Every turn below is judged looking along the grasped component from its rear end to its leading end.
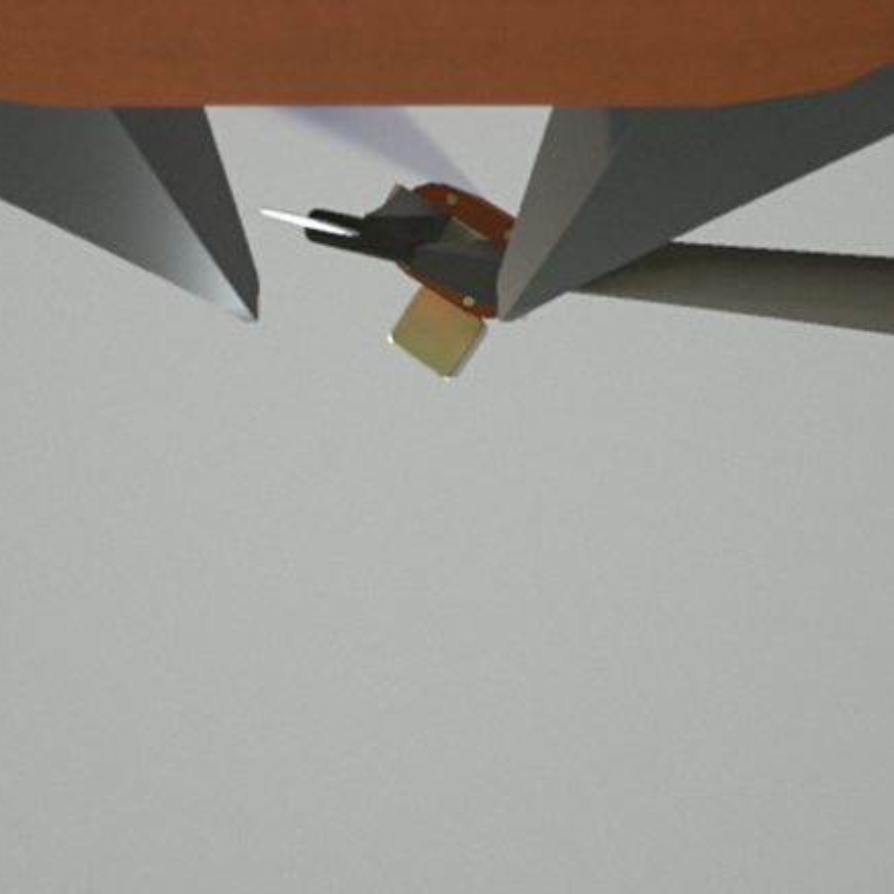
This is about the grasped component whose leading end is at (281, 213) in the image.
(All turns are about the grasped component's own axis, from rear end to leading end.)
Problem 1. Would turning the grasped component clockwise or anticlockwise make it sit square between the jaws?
anticlockwise
